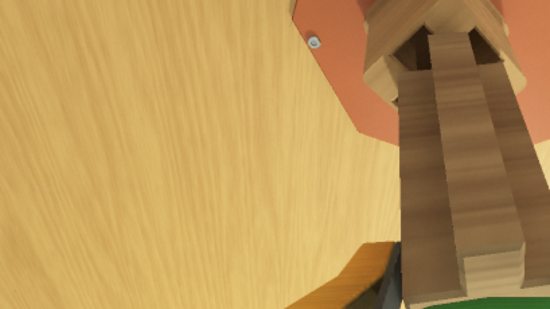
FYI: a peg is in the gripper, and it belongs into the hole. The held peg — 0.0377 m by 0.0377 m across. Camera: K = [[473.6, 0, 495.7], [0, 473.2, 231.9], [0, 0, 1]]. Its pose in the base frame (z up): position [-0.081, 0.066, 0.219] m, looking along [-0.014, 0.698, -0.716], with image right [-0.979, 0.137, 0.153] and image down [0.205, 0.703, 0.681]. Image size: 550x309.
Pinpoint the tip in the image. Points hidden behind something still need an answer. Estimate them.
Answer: (452, 83)

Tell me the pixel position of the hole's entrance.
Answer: (447, 81)

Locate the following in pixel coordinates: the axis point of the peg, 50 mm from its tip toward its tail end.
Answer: (467, 165)

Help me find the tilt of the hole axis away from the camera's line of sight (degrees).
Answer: 25.8°

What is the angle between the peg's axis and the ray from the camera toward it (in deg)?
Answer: 27.8°

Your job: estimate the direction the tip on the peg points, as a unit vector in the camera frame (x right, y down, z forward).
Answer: [-0.15, -0.70, 0.70]

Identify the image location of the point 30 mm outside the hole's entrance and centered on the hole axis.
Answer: (454, 123)

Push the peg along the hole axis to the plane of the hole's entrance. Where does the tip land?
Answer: (452, 82)

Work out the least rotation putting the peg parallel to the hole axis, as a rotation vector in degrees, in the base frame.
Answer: [2, 0, 0]

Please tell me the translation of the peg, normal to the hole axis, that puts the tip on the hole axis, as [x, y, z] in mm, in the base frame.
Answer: [1.6, -0.9, 0.0]

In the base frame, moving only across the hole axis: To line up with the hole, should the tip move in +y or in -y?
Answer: -y

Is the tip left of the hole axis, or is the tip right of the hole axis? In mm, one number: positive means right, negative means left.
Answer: 2

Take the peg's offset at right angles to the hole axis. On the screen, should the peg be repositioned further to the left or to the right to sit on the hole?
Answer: It should be repositioned further to the left.

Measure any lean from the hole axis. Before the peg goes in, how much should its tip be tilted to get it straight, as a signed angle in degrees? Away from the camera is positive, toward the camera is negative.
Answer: +1.7°

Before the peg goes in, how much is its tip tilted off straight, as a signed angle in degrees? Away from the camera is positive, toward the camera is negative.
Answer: -1.7°

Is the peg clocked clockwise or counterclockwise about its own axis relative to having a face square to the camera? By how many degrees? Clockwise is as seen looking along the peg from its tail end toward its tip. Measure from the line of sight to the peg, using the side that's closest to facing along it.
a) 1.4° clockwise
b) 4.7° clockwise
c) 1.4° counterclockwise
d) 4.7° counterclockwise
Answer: b
